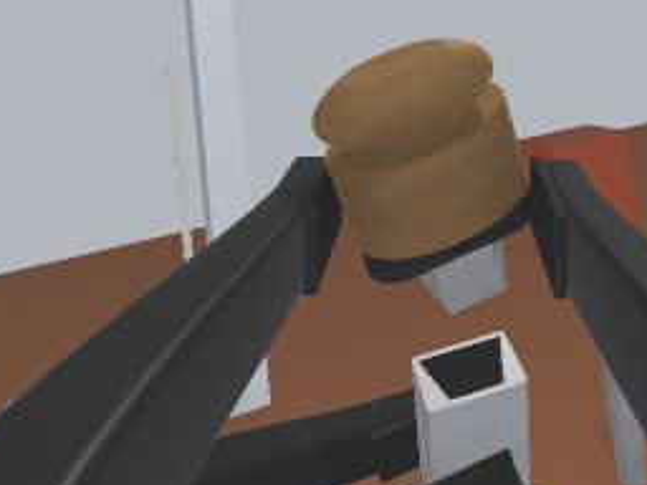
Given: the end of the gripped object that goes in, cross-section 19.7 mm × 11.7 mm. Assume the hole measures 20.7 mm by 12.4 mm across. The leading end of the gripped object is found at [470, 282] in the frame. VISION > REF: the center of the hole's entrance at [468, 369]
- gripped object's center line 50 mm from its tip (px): [402, 86]
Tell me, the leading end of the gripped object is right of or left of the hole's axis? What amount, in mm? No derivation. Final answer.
right, 1.5 mm
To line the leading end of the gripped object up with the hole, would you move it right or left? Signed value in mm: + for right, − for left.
-1.5
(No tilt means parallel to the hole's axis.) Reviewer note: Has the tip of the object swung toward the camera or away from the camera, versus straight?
The tip has swung 5.9° away from the camera.
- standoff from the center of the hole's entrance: 27.5 mm
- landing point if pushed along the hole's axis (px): [475, 387]
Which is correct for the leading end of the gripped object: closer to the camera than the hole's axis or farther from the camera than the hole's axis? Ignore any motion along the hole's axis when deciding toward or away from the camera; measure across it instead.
closer
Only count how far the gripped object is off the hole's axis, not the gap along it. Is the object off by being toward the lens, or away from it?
Toward the lens, 4.8 mm.
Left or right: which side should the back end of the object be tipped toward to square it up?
Right
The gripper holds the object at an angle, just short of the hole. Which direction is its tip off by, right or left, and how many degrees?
Right, 12.7 degrees
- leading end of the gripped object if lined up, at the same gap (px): [462, 267]
